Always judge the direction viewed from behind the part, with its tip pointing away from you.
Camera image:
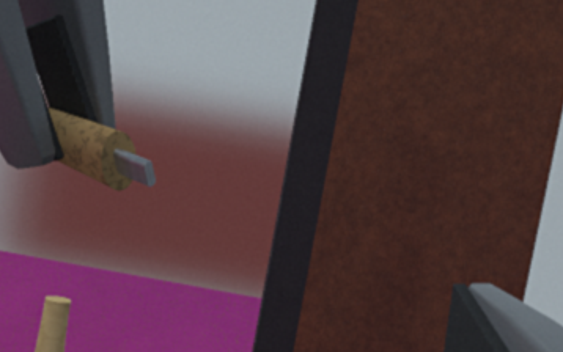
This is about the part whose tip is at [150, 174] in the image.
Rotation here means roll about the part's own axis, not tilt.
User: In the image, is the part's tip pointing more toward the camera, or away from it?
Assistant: Toward
